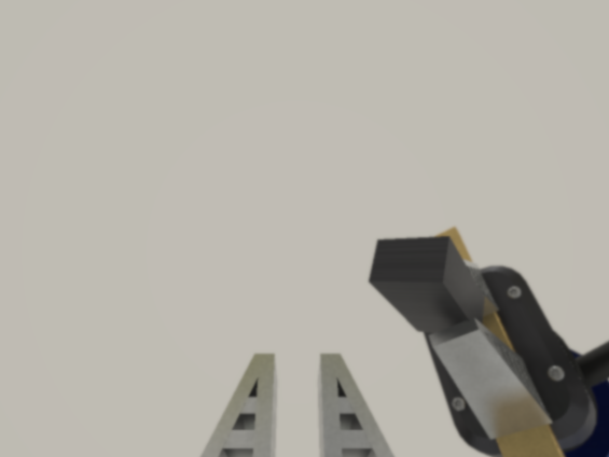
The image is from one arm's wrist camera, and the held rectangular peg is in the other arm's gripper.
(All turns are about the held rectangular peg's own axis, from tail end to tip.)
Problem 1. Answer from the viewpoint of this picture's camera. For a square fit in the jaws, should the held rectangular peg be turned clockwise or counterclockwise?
Counterclockwise
